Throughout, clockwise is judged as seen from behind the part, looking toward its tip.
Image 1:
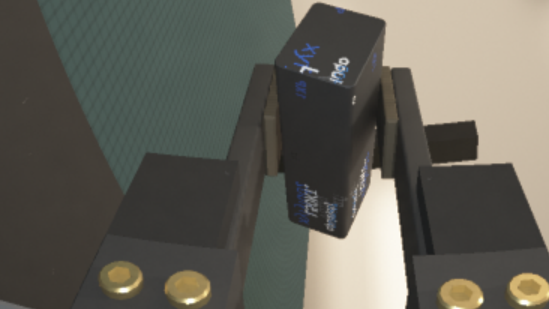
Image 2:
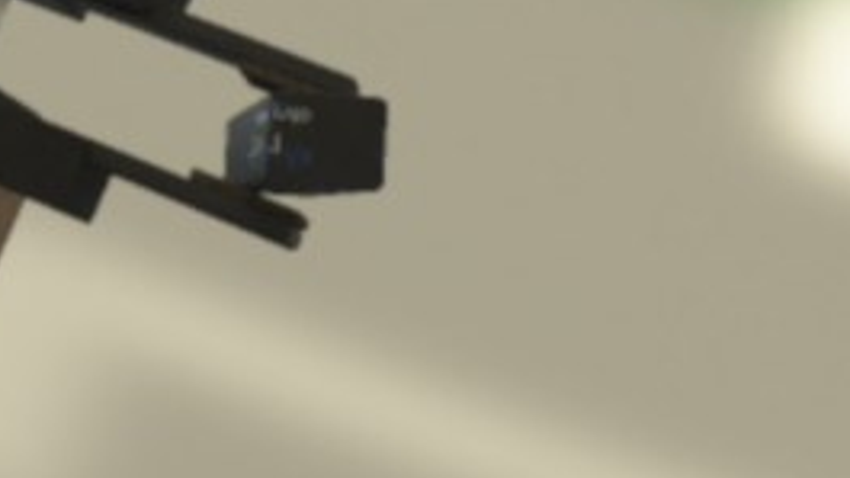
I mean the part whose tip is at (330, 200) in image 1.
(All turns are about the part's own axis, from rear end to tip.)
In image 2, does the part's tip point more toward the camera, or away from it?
Toward
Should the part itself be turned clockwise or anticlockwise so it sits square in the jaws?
Anticlockwise
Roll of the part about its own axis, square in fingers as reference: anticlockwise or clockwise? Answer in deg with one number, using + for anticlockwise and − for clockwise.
-21
